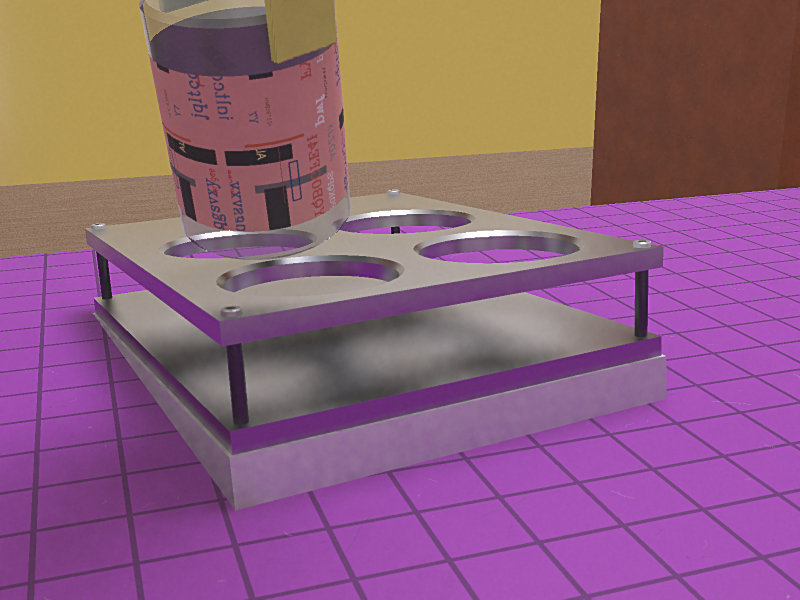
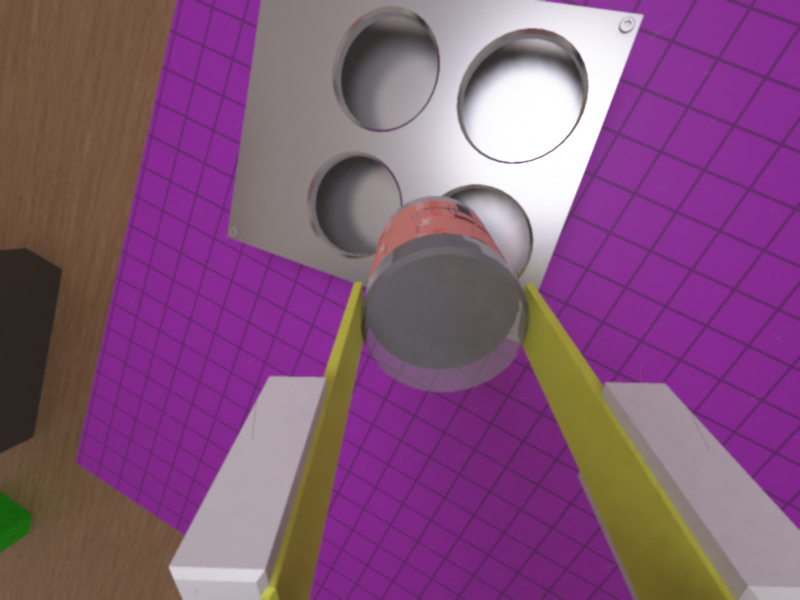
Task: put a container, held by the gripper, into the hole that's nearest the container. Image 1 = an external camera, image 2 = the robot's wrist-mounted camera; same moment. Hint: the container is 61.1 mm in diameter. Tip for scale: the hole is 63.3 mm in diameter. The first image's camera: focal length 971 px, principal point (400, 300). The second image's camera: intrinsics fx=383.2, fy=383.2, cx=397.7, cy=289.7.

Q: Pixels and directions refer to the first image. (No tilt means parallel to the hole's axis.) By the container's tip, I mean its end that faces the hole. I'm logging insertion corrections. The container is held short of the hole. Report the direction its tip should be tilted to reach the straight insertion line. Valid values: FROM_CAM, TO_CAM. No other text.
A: TO_CAM

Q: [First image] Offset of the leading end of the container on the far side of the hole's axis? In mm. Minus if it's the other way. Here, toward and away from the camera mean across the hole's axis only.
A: 14

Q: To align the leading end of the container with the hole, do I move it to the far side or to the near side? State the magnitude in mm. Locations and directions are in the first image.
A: near side, 14 mm

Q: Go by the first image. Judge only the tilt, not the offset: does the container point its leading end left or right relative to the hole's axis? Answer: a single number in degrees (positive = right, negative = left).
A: 2

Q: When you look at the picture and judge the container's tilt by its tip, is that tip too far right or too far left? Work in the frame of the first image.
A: The tip is too far right.
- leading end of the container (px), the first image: (267, 216)
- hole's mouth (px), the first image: (311, 273)
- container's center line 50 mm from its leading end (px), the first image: (250, 88)
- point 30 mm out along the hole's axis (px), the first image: (305, 190)
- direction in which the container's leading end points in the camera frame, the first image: [0.04, 0.81, 0.59]
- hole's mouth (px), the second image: (472, 243)
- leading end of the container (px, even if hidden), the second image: (432, 250)
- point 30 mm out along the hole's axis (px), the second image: (464, 246)
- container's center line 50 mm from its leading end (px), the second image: (438, 288)
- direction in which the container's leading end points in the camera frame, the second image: [0.03, -0.43, 0.90]
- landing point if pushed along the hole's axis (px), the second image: (440, 247)
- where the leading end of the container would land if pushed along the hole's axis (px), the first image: (271, 268)

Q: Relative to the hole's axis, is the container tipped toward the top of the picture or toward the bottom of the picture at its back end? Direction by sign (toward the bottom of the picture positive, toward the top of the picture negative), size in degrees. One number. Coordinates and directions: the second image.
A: 15

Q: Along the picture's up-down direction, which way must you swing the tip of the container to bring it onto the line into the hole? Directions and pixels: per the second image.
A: Downward
